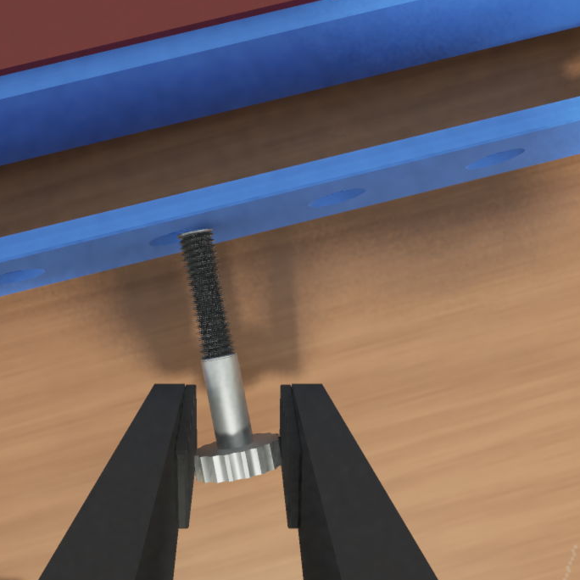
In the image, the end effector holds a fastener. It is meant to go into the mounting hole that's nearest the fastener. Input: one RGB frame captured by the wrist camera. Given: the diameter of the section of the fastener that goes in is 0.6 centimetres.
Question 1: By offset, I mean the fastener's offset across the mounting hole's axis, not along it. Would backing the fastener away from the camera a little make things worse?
No

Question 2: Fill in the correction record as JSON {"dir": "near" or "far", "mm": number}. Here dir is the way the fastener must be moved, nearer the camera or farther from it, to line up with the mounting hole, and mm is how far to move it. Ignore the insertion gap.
{"dir": "far", "mm": 3}

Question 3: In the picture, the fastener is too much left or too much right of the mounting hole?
Too much right

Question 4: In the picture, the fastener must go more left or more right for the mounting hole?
More left

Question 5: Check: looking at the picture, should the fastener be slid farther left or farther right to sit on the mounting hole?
Farther left

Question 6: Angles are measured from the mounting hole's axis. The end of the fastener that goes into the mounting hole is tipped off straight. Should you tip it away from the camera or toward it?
away

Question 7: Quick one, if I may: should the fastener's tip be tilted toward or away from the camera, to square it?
Away

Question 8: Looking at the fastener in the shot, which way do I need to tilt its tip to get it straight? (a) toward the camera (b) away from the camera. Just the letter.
b

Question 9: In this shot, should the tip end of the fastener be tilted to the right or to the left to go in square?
It should be tilted to the left.

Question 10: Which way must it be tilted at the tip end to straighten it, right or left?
left
